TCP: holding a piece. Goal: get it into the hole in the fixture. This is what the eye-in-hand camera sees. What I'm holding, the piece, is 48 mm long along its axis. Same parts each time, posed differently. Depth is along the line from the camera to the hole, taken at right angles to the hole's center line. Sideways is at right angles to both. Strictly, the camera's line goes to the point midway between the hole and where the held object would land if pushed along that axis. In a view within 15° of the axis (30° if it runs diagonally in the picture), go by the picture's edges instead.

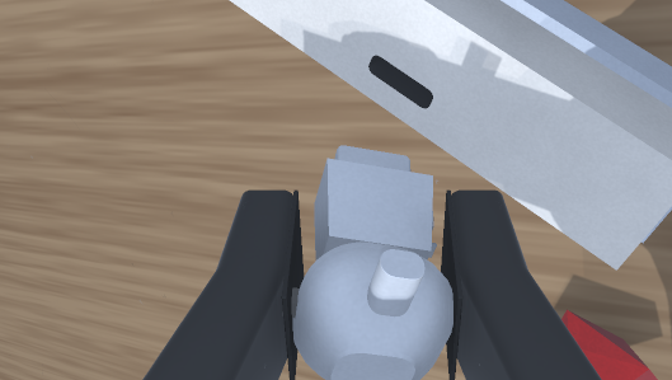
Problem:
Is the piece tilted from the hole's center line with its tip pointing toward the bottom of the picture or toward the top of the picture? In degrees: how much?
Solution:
31° up
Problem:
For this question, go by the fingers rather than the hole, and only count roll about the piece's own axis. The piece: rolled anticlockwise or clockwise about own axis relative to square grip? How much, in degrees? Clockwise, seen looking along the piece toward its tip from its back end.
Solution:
13° clockwise
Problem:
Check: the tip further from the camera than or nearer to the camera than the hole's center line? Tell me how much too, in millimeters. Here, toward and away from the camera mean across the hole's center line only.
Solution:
2.8 mm nearer
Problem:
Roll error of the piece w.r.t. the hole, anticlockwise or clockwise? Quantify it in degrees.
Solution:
5° anticlockwise
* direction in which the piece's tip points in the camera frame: [0.00, -0.65, 0.76]

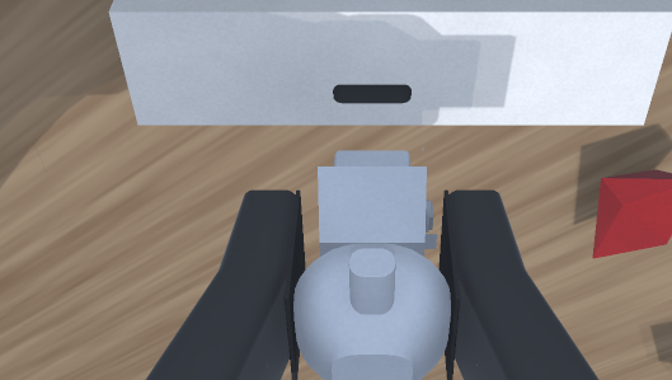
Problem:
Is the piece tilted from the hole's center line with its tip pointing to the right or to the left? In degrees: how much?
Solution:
0°
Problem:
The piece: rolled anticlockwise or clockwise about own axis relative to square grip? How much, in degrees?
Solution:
0°
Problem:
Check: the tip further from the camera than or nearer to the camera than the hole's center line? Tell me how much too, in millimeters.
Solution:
0.0 mm
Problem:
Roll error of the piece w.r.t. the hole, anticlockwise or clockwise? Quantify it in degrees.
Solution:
0°
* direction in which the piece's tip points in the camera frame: [0.00, -0.65, 0.76]

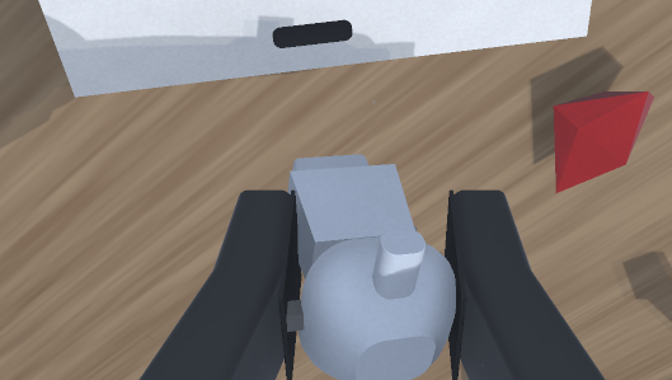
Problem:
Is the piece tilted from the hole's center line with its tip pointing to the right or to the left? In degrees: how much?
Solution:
8° left
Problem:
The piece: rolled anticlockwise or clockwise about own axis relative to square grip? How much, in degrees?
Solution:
8° clockwise
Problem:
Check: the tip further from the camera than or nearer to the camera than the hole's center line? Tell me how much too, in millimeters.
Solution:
14.1 mm further
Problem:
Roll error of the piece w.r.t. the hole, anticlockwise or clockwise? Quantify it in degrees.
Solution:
12° clockwise
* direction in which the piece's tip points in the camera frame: [-0.26, -0.58, 0.77]

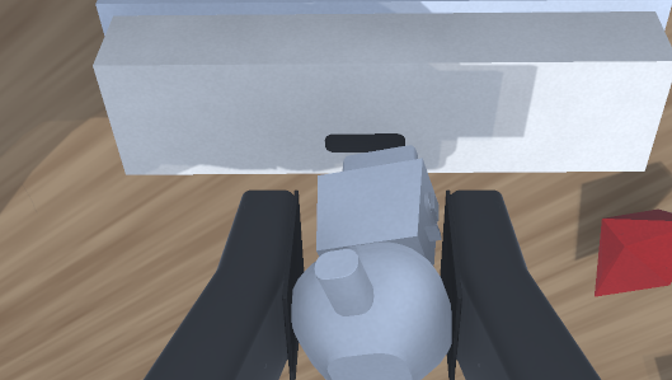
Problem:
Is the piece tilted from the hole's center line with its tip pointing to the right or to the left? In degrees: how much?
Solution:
3° right
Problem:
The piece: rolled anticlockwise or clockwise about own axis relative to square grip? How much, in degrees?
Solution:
16° anticlockwise
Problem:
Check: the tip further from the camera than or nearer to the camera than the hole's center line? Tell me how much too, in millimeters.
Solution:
5.1 mm nearer
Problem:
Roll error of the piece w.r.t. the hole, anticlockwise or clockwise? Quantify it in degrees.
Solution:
15° anticlockwise
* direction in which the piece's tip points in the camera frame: [0.04, -0.65, 0.76]

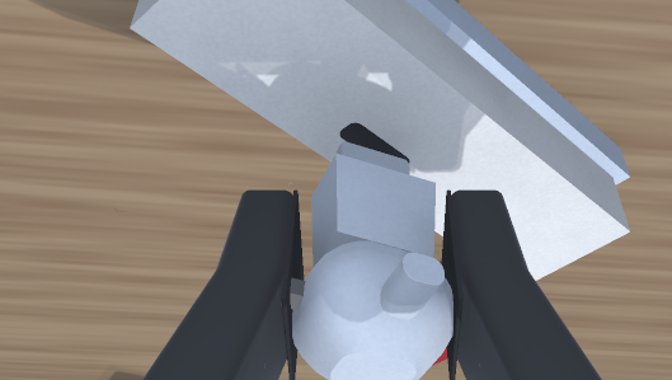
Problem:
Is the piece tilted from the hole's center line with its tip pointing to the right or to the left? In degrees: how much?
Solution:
1° right
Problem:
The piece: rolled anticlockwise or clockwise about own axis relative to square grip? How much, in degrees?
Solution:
23° clockwise
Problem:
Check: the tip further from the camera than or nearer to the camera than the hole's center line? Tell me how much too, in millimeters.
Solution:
0.5 mm nearer
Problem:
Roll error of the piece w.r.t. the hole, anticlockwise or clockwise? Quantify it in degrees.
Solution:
23° anticlockwise
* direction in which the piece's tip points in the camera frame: [0.00, -0.65, 0.76]

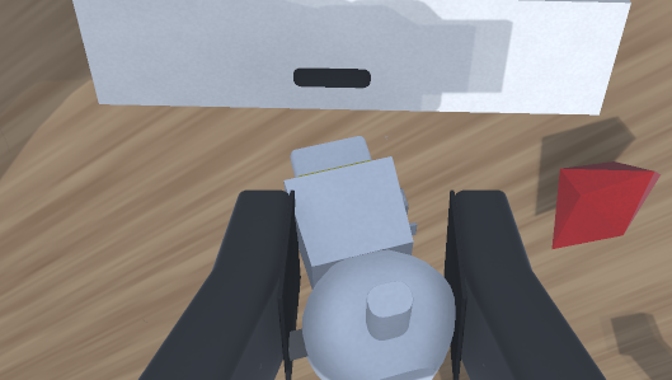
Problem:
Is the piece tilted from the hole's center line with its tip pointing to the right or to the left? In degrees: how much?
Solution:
17° left
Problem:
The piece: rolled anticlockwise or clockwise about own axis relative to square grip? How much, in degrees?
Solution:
2° clockwise
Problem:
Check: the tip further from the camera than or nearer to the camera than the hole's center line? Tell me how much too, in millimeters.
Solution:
2.6 mm nearer
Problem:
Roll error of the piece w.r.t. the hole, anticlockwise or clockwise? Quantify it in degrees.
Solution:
2° anticlockwise
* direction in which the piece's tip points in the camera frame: [-0.27, -0.77, 0.58]

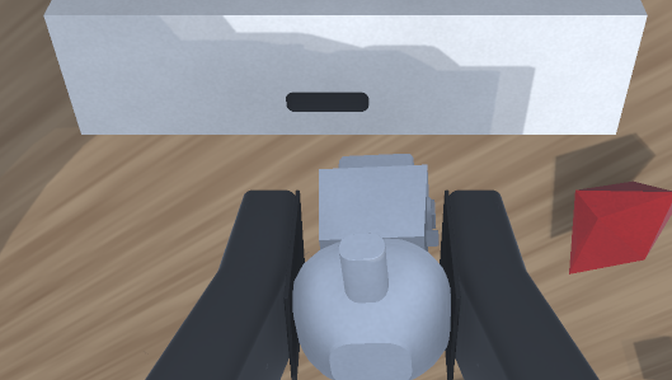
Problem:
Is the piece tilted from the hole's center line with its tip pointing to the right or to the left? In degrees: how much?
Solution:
1° right
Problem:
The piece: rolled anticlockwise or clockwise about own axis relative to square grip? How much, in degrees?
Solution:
4° anticlockwise
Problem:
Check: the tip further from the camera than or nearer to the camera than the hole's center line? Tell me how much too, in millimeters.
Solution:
6.3 mm further
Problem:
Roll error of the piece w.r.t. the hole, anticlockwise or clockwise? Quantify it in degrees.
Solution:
5° anticlockwise
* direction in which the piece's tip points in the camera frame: [0.02, -0.59, 0.81]

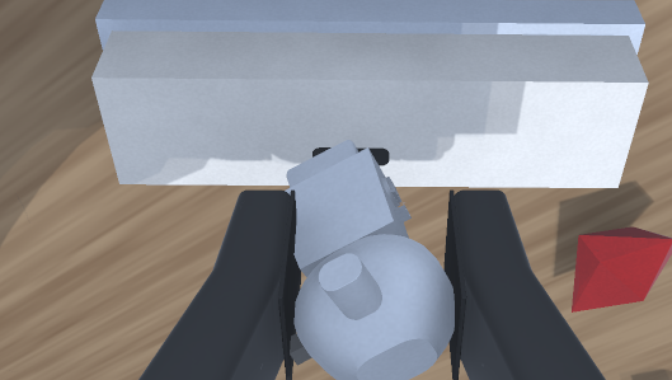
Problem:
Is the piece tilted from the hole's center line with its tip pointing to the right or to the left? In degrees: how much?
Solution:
18° left
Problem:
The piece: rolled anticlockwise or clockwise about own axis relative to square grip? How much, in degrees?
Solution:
21° anticlockwise
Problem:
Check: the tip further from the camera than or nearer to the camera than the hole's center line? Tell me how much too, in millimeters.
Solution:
11.9 mm nearer
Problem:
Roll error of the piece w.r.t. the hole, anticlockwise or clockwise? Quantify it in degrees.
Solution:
22° anticlockwise
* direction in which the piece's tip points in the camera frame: [-0.30, -0.61, 0.73]
